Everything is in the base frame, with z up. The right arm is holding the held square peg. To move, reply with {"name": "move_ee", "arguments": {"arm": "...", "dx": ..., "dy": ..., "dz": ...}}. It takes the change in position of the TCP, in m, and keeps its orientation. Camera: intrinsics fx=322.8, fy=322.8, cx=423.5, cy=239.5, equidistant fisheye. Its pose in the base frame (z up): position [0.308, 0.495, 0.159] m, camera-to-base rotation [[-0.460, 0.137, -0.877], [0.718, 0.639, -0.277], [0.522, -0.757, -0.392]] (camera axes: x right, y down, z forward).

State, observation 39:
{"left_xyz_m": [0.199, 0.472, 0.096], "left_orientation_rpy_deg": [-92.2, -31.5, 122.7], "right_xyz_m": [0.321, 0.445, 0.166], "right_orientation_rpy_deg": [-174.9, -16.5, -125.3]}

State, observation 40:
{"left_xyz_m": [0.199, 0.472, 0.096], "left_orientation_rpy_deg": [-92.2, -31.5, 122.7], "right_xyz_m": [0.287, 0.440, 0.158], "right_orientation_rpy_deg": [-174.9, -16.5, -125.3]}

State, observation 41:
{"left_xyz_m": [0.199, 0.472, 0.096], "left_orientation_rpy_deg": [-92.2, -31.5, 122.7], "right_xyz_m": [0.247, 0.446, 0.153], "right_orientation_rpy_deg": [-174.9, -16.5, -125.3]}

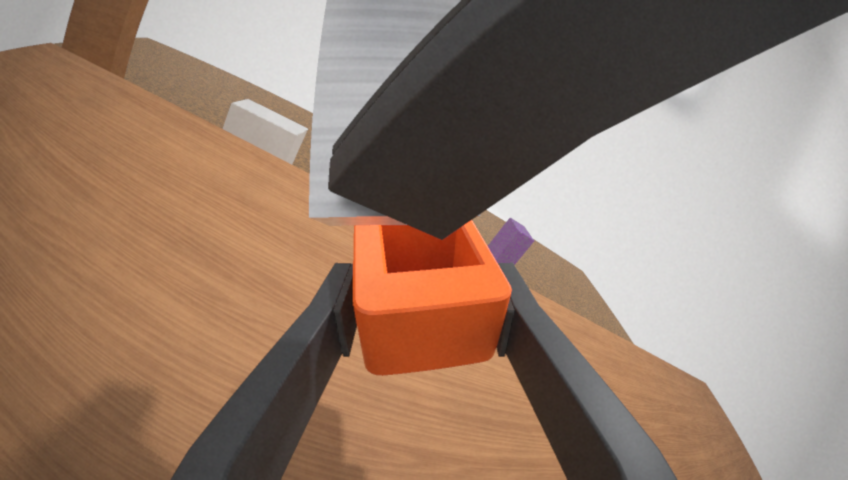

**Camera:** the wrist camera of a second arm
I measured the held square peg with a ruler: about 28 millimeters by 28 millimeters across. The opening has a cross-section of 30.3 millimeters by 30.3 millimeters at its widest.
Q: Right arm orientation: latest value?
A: [-174.9, -16.5, -125.3]
